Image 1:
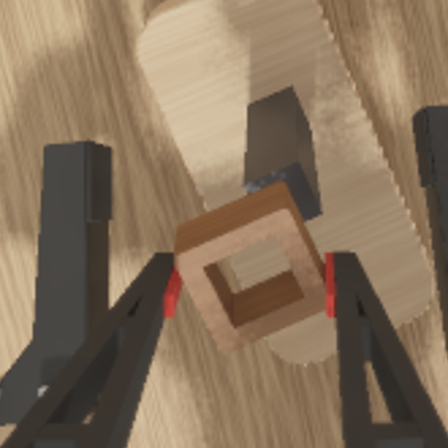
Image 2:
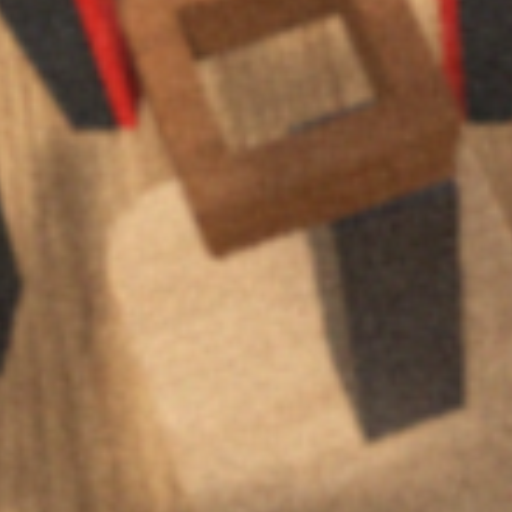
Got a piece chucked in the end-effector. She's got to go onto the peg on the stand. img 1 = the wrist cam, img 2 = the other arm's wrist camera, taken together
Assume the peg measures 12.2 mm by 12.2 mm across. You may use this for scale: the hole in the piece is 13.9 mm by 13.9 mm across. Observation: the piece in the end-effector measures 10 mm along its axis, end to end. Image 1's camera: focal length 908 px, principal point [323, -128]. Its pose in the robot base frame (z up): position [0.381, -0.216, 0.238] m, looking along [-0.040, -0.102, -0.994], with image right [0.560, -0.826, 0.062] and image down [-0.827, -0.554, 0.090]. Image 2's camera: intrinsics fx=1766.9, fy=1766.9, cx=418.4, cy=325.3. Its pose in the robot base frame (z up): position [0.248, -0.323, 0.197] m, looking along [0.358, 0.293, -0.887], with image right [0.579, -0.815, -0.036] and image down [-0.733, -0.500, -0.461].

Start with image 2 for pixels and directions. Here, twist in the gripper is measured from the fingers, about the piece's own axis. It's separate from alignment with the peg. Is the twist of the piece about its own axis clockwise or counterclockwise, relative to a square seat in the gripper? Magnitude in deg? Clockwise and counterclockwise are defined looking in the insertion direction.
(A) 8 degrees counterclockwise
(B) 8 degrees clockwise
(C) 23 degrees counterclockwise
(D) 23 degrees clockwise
C
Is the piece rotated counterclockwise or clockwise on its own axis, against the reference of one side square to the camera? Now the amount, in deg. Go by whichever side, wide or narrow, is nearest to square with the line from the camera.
Counterclockwise, 15 degrees
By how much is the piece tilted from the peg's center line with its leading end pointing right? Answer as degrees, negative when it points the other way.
-2
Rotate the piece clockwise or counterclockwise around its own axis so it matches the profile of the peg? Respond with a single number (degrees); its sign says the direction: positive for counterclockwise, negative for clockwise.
0
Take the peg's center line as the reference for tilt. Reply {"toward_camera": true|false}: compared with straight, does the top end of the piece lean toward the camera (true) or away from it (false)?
{"toward_camera": true}
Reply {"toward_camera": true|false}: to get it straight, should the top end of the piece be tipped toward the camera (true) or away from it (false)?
{"toward_camera": false}
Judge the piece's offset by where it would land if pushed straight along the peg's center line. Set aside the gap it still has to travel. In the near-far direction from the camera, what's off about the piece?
It's too near the camera.
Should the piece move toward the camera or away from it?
away
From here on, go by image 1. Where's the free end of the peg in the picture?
[283, 200]
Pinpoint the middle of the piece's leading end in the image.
[252, 249]
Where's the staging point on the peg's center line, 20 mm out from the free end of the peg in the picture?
[285, 250]
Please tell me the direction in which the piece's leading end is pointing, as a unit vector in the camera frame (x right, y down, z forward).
[-0.11, -0.20, 0.97]
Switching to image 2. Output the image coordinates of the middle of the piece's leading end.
[290, 108]
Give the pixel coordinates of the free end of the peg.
[372, 157]
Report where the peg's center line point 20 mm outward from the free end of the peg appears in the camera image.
[357, 23]
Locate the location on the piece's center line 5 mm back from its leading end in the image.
[287, 79]
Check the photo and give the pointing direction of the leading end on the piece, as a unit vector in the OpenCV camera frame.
[-0.01, 0.36, 0.93]
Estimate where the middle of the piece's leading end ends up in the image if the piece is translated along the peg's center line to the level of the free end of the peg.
[304, 190]
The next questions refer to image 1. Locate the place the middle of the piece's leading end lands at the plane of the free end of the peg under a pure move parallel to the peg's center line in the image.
[253, 217]
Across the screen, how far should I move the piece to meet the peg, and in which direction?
6 mm to the right
